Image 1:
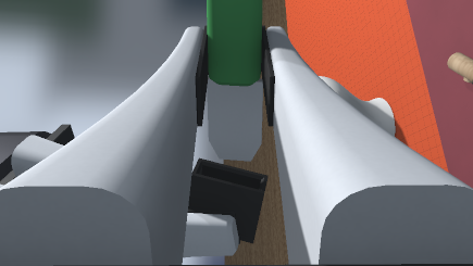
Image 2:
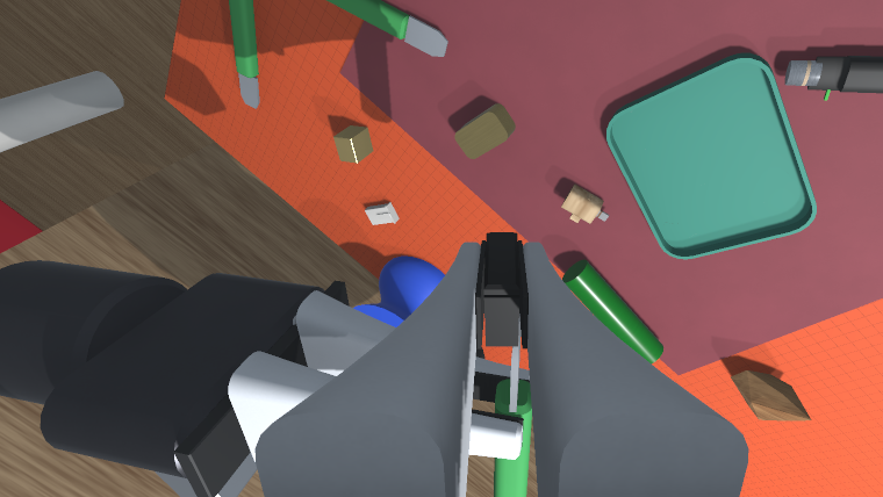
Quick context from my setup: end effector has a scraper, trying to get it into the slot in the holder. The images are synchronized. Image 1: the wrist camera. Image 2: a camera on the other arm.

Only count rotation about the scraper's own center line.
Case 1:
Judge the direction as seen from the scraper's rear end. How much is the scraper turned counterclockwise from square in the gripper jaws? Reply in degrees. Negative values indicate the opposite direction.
-7

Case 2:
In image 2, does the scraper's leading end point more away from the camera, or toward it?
toward

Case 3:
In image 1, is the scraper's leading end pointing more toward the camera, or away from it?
away

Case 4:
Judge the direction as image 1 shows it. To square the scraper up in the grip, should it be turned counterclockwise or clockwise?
counterclockwise
